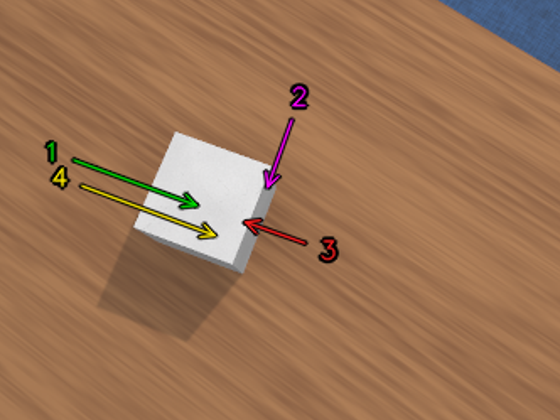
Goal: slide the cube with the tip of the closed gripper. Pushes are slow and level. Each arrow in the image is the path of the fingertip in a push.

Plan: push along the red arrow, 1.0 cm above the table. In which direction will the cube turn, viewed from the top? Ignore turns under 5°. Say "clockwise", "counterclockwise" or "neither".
neither
